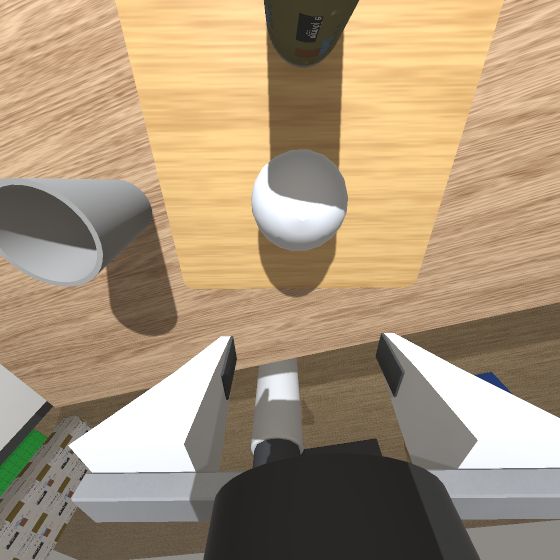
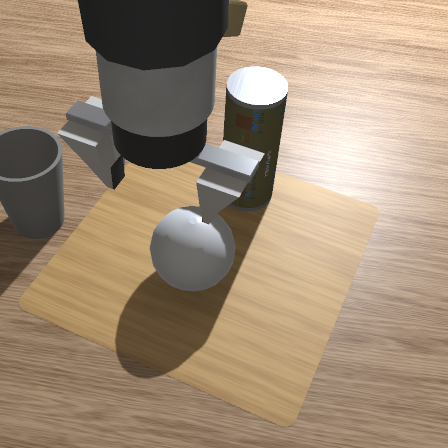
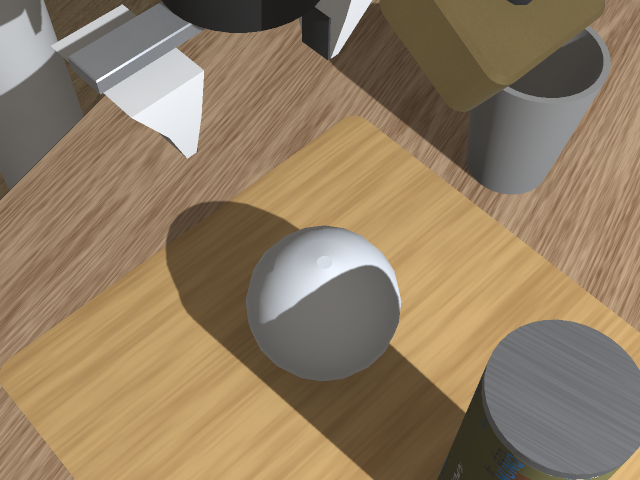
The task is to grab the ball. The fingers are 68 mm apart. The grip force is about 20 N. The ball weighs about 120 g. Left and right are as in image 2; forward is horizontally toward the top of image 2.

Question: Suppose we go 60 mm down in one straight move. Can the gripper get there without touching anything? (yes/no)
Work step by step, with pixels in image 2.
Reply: Path of the gripper's tip: (162, 198) to (164, 251)
Height above the table: 143 mm to 83 mm
Nothing is in the way.
Answer: yes
